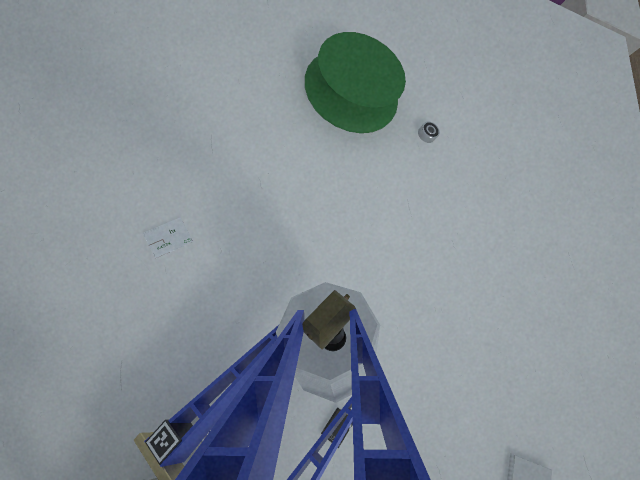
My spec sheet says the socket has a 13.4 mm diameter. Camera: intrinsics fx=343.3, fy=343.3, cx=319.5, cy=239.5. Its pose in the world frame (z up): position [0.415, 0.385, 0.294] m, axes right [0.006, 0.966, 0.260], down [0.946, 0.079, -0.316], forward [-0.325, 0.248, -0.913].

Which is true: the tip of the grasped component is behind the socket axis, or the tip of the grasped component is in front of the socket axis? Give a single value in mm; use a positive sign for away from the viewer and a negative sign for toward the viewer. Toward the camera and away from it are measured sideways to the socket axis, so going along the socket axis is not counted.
1.6
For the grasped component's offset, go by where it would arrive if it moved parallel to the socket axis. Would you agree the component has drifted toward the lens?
No
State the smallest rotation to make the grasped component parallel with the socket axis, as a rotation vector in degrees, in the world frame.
[-1, -2, -1]
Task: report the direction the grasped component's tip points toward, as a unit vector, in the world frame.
[0.23, 0.37, -0.90]
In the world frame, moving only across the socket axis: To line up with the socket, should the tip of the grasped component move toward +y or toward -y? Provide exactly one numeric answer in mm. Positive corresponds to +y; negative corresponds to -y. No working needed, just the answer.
-0.4
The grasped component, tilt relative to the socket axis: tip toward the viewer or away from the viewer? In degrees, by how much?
away, 2.1°
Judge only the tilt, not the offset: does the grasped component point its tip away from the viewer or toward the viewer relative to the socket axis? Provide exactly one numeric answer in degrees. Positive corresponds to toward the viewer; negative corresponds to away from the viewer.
-2.1
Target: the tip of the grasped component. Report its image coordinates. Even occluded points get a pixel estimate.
(332, 333)
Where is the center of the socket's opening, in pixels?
(332, 337)
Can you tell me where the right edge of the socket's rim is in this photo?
(344, 335)
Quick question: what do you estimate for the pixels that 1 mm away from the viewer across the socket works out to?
1.8
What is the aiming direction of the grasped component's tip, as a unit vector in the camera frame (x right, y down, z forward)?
[0.12, 0.53, 0.84]
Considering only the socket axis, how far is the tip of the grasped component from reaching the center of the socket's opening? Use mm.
2.9 mm
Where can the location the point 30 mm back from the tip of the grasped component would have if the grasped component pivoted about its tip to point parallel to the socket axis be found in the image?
(329, 311)
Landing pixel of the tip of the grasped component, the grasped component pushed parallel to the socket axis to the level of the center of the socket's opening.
(333, 334)
